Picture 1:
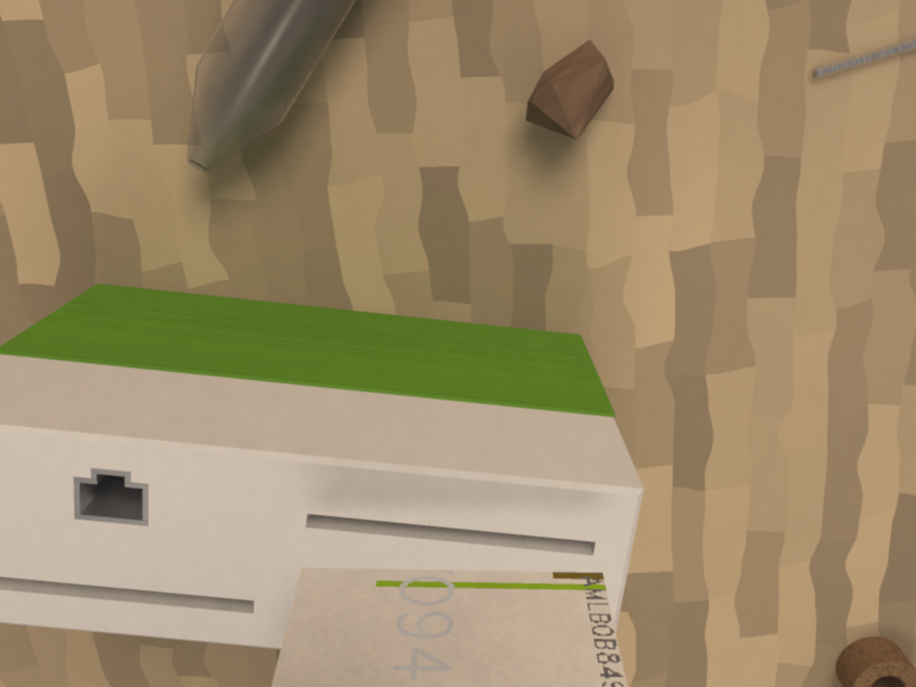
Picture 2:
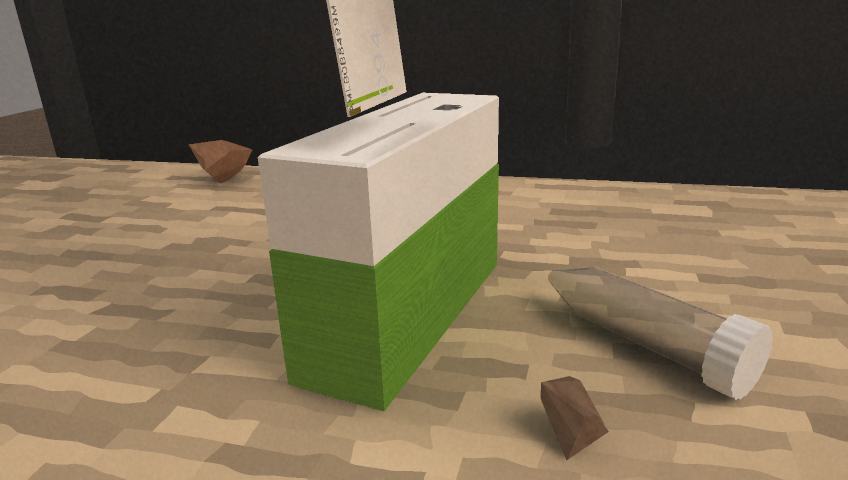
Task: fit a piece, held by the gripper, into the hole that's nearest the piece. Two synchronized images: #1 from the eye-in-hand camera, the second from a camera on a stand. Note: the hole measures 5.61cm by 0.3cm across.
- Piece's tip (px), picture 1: (452, 571)
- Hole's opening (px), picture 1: (451, 534)
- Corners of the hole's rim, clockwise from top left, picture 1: (306, 513), (595, 541), (593, 555), (305, 527)
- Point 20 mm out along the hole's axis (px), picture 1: (450, 594)
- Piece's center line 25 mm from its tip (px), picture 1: (450, 677)
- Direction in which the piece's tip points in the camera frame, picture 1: [0.01, -0.42, 0.91]
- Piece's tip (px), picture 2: (380, 103)
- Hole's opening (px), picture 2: (382, 137)
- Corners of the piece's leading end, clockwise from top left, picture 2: (349, 116), (403, 92), (405, 92), (351, 116)
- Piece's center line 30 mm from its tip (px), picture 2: (366, 18)
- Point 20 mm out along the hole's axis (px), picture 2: (379, 84)
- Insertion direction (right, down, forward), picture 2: [0.03, 0.92, 0.39]
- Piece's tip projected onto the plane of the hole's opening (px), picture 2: (382, 138)
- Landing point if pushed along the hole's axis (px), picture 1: (452, 534)

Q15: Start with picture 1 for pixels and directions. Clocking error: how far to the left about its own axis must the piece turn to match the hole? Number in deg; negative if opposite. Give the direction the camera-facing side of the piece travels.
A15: -5

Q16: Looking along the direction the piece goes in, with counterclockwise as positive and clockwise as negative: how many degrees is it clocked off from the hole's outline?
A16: 5°

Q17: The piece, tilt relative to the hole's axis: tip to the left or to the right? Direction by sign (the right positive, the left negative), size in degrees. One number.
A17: 0

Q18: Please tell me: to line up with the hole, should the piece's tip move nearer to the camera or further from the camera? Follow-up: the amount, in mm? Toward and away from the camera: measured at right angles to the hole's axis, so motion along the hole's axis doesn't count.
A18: Further, 0.2 mm

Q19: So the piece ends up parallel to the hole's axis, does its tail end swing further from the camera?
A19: No

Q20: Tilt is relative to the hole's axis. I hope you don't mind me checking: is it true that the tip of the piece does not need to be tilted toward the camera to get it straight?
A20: Yes
